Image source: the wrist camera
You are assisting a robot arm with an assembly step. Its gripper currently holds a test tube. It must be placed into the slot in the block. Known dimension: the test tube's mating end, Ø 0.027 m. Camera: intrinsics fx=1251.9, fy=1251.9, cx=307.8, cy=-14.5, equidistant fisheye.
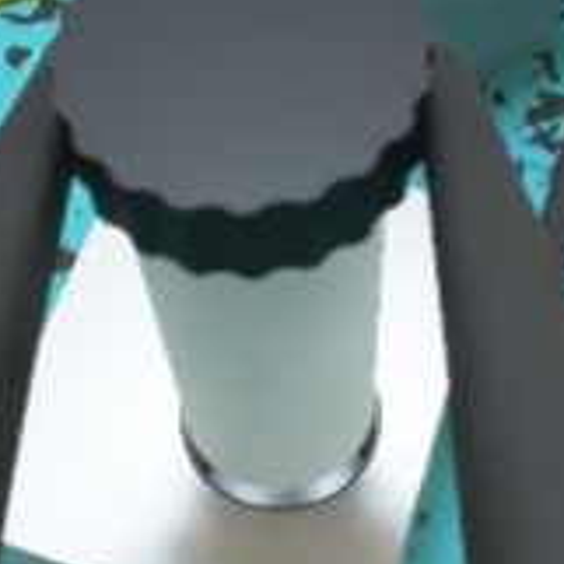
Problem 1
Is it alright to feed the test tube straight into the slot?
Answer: Yes. It's lined up and straight, so guide it straight in.
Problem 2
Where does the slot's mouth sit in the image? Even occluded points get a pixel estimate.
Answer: [280, 415]
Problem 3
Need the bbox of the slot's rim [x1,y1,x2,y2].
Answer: [185, 331, 375, 504]
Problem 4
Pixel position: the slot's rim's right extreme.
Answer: [375, 405]
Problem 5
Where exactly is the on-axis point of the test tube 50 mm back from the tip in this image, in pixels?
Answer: [258, 225]
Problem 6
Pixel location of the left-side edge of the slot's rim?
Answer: [185, 423]
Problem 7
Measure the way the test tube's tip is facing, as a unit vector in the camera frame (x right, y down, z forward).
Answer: [0.02, 0.66, 0.75]
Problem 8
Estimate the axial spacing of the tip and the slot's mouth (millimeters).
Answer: 5.5 mm
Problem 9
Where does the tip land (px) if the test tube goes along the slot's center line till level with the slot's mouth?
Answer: [280, 415]
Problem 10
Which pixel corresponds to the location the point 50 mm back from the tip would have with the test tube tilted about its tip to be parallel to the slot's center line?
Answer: [261, 225]
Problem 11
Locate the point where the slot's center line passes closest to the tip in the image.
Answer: [279, 401]
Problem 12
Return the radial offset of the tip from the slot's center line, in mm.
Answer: 0.1 mm
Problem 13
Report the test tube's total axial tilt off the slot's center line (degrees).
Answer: 0°
